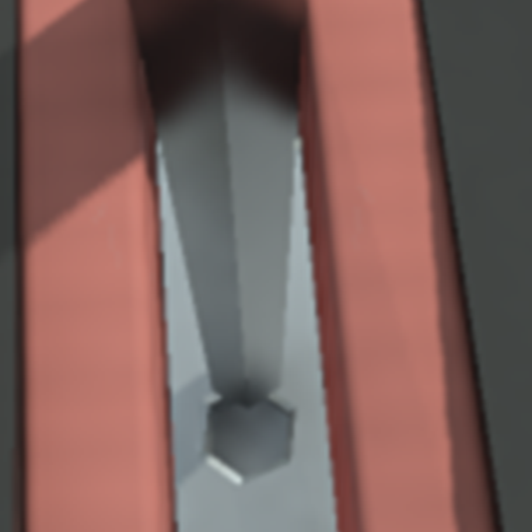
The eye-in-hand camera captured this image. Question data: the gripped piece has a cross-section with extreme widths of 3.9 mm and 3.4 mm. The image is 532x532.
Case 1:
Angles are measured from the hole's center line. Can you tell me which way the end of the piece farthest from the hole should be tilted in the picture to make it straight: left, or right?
Left
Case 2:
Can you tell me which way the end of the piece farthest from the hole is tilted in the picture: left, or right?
Right
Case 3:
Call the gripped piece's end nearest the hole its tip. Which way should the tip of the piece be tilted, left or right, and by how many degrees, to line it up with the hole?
Right, 4 degrees
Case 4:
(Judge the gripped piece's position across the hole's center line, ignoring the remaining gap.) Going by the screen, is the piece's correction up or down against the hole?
The correction is down on the screen.
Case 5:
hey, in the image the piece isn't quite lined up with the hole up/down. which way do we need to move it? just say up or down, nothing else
down
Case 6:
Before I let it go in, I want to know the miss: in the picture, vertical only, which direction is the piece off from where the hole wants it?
Up
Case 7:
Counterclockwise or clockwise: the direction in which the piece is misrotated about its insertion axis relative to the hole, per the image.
counterclockwise
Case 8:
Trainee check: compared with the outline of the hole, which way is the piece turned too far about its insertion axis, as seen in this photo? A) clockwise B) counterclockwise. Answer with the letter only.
B
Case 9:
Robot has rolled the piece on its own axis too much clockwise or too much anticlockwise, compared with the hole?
anticlockwise
